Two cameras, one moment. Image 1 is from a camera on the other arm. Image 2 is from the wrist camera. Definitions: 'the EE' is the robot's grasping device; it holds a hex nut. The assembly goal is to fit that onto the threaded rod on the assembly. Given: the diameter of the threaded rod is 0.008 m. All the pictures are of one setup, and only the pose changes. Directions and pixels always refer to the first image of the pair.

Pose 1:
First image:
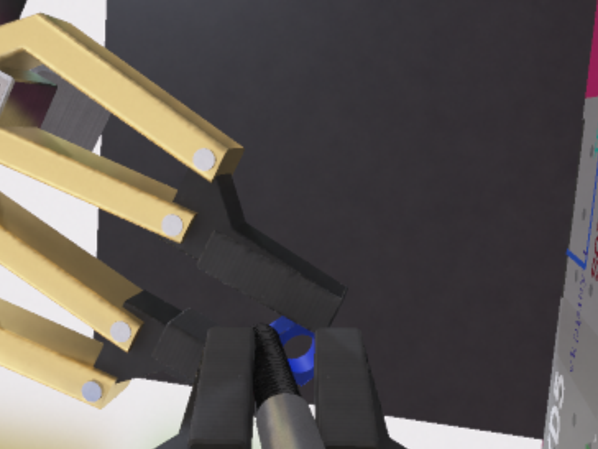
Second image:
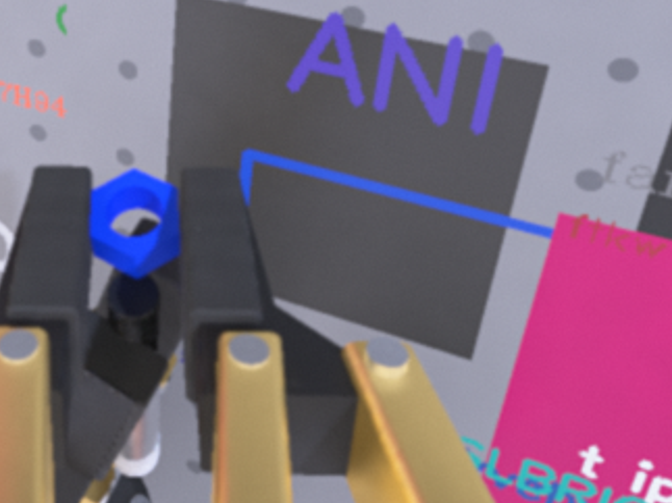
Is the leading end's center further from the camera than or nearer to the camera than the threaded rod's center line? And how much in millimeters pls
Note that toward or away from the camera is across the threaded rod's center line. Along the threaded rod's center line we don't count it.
6.3 mm further

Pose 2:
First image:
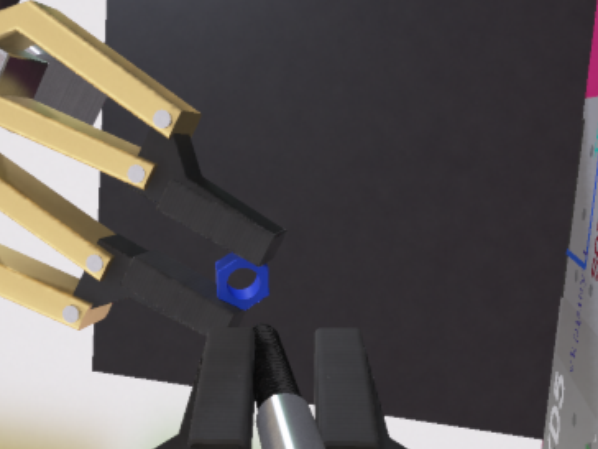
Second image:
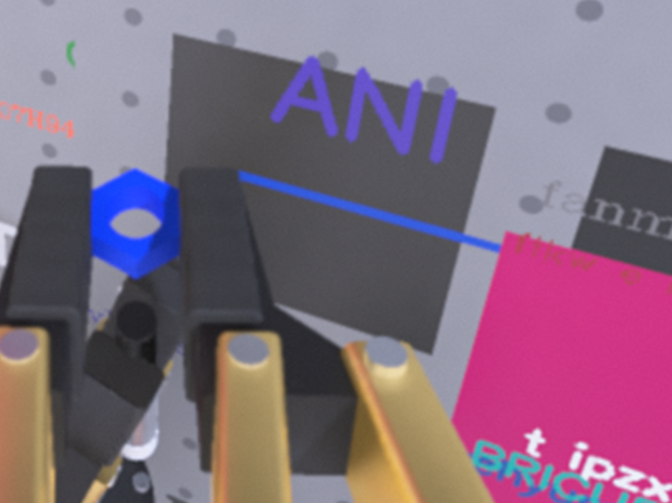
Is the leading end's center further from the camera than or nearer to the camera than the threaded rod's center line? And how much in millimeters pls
0.0 mm

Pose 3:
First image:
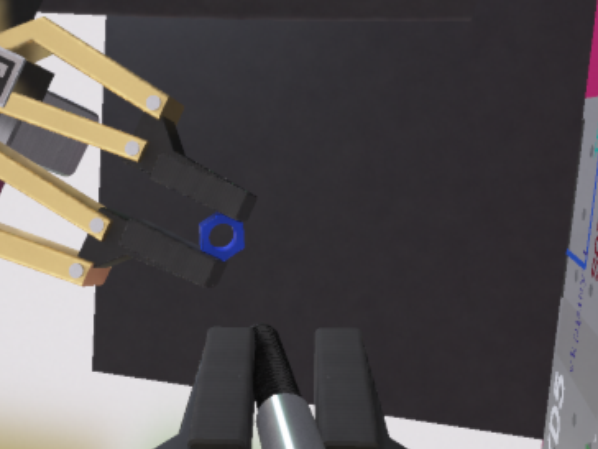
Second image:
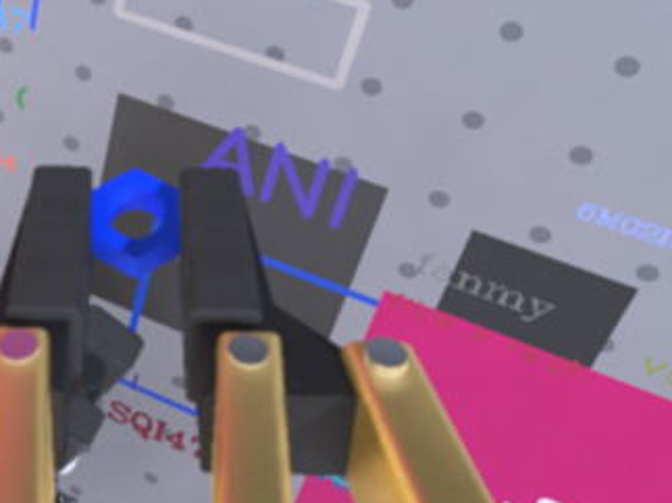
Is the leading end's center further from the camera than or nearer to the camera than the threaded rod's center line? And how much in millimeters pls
1.5 mm nearer

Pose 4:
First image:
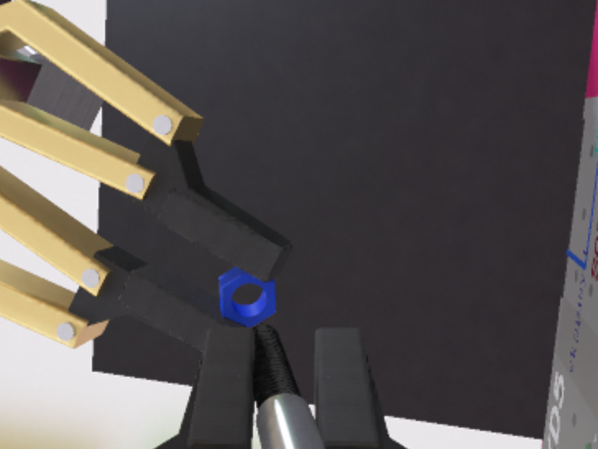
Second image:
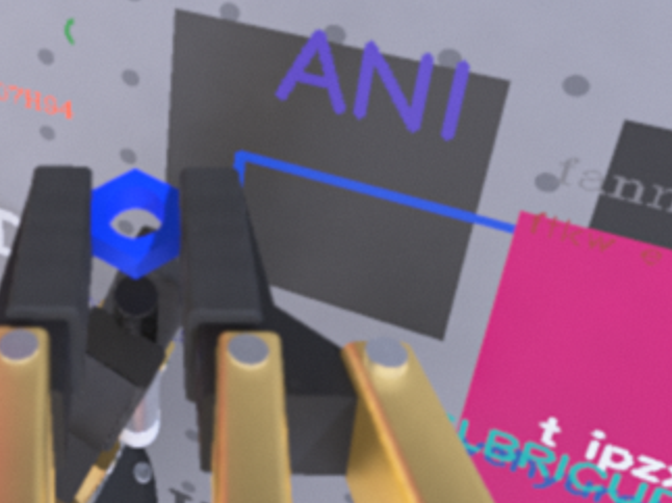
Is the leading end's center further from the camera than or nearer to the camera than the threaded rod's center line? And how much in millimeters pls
0.0 mm
